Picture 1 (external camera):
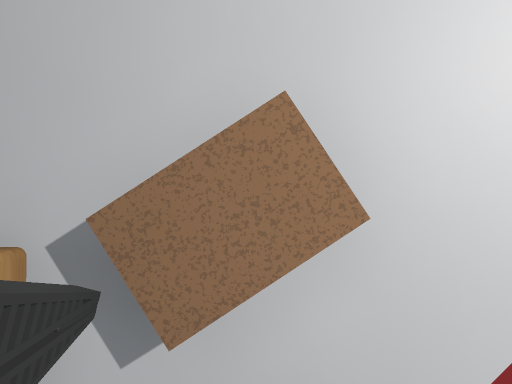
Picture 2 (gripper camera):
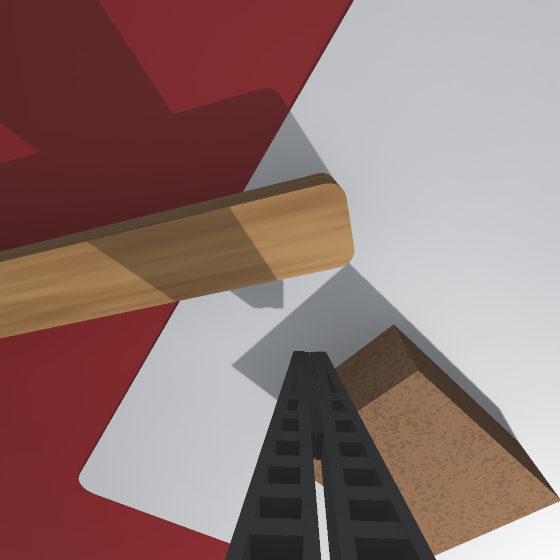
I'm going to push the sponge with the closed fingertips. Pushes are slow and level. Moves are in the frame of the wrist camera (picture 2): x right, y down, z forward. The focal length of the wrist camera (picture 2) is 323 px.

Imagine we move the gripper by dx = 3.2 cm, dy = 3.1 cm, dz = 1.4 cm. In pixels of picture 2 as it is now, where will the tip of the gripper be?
[376, 425]

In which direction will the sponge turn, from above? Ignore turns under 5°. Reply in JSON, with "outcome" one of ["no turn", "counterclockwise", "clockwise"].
{"outcome": "no turn"}
